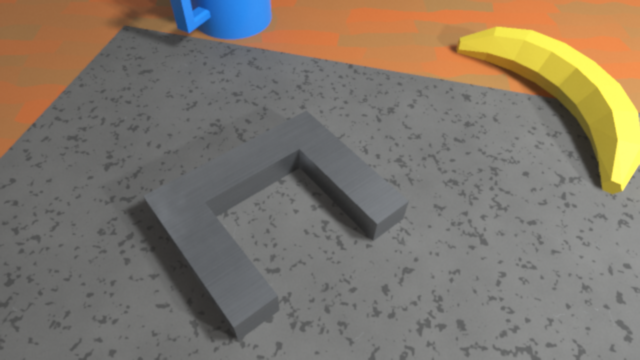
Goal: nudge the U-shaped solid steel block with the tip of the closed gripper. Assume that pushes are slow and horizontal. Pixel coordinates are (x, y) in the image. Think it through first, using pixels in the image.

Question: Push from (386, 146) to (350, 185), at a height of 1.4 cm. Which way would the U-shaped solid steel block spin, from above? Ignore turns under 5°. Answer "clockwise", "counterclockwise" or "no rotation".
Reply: Center of mass: (268, 197)
Looking along the push, its line passes 3.5 cm left of the center of mass.
Pushing on the left turns it clockwise.
Answer: clockwise
